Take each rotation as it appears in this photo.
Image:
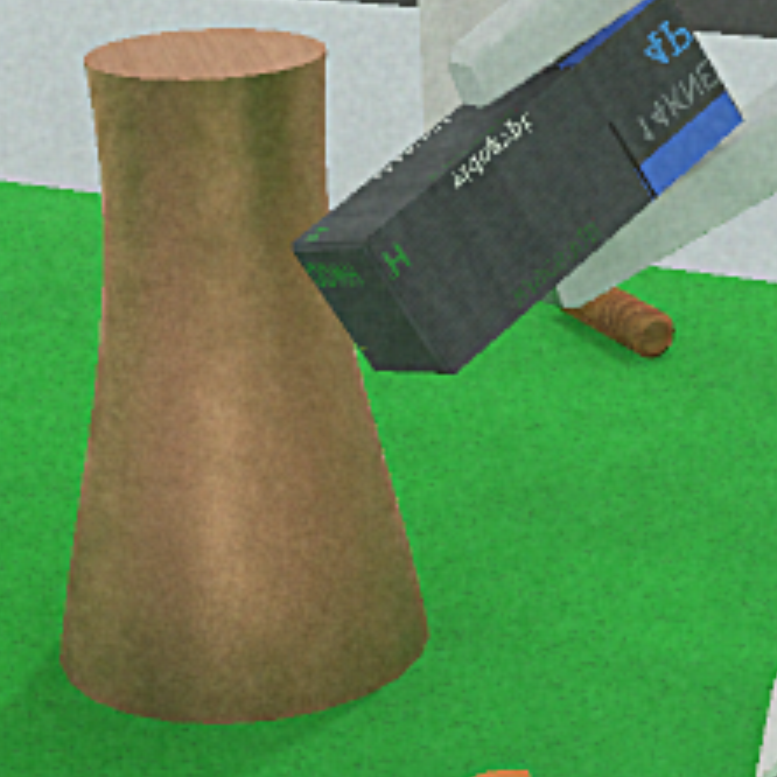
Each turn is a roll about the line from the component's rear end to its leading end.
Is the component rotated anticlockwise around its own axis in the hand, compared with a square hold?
Yes
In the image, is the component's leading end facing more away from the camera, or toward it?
Toward
